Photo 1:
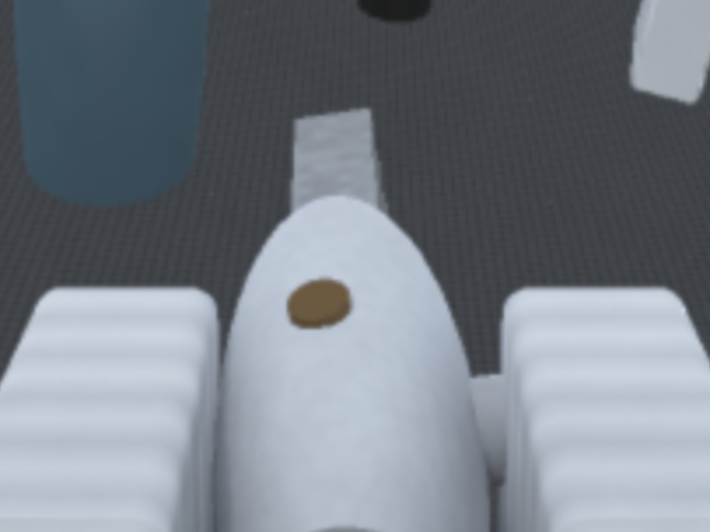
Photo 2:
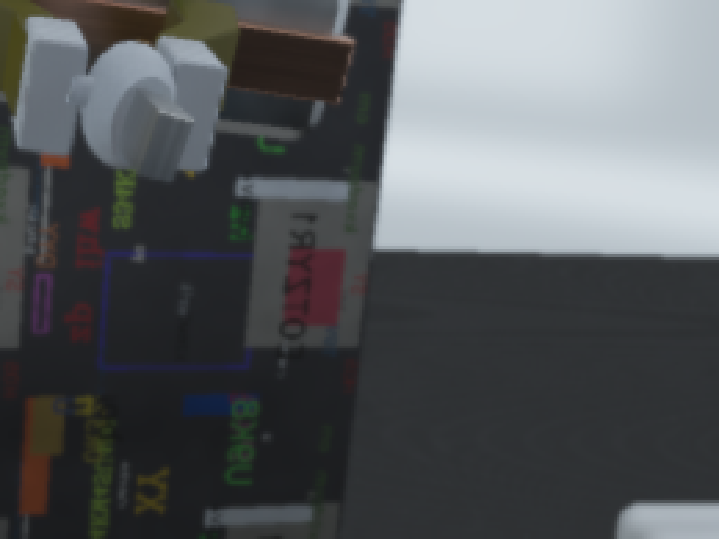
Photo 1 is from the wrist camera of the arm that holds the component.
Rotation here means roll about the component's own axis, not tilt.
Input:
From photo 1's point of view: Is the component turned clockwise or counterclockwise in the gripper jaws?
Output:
counterclockwise
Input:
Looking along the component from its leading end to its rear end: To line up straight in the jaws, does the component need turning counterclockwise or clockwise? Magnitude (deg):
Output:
9° counterclockwise
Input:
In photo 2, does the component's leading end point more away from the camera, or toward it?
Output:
toward
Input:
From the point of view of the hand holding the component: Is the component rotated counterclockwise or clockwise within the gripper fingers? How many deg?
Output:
9° counterclockwise
